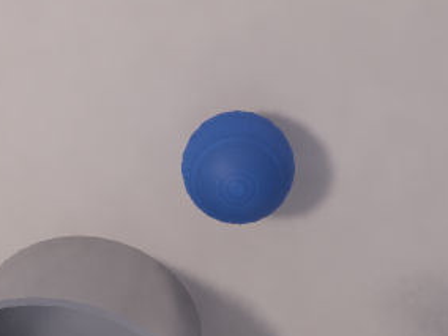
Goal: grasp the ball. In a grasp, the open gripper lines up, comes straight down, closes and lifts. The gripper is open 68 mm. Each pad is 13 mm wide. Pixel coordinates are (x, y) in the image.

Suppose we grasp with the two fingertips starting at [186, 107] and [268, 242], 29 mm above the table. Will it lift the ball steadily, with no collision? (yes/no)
yes
